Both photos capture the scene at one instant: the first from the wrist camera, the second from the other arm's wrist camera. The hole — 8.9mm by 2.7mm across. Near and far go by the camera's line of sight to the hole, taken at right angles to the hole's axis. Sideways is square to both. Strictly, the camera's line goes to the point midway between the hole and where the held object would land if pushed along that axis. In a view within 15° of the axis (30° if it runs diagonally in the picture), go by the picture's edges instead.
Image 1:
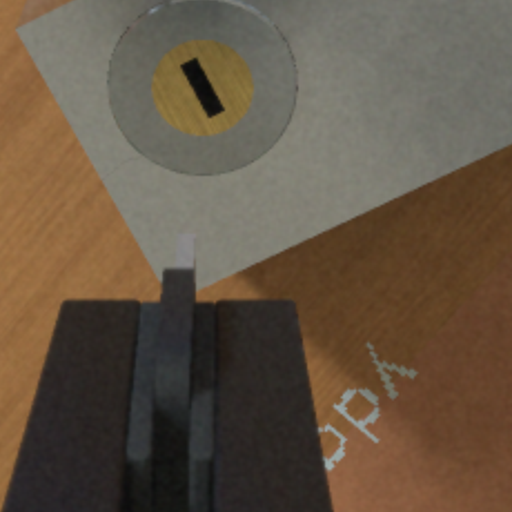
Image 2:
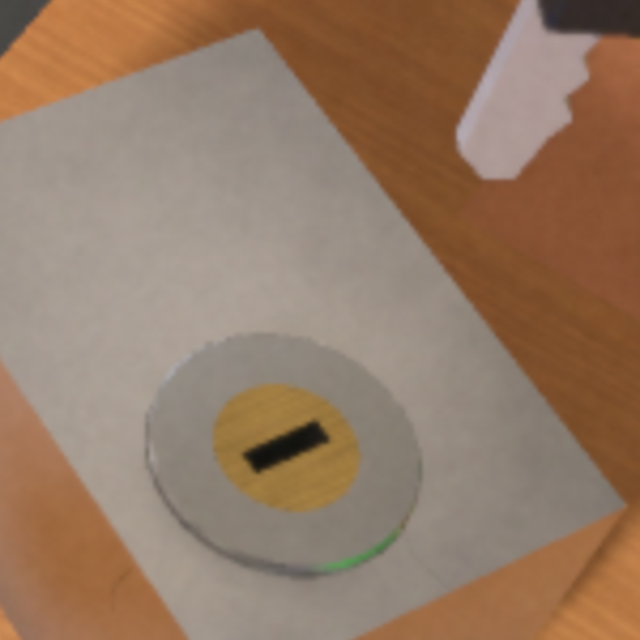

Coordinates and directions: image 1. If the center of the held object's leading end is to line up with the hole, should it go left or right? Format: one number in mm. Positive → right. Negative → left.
1.0

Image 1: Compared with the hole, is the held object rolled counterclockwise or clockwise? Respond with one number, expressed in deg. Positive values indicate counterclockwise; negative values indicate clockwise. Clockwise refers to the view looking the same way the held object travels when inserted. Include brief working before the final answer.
Across its tip, its midline runs from (178, 255) to (196, 255)
Matched to the hole, that would run from (179, 259) to (195, 252)
So it's rolled about 27° clockwise
Answer: -27

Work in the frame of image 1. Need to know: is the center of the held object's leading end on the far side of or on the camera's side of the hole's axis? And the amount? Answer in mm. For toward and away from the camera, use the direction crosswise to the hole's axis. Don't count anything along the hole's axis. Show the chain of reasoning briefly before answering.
Image 1: tip at (187, 255), hole at (202, 88)
Image 2: tip at (495, 169), hole at (286, 447)
Let g be the gap along the axis, d the offset away from image 1's camera, and s the offset to the right in image 1
s ≈ -1.0 mm
In image 1 it looks 19.7 mm out along the axis: 0.33 g + 0.95 d + 0.01 s = 19.7
In image 2 it looks 27.1 mm out along the axis: 0.59 g + 0.34 d + 0.73 s = 27.1
Solving: g = 44.0 mm, d = 5.5 mm
Answer: 5.5 mm to the far side
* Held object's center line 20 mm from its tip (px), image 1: (182, 335)
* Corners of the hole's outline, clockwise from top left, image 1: (179, 65), (196, 57), (225, 110), (208, 118)
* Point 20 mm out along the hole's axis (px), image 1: (200, 138)
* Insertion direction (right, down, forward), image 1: [0.00, -0.29, 0.96]
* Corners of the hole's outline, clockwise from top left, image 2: (240, 453), (316, 419), (331, 441), (256, 474)
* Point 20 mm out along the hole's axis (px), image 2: (343, 324)
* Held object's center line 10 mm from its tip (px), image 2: (538, 87)
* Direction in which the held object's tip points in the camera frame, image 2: [-0.17, 0.49, 0.86]
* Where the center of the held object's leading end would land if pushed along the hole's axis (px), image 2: (346, 459)
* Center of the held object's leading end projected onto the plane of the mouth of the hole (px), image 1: (193, 126)

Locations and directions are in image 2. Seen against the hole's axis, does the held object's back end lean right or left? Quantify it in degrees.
1° right
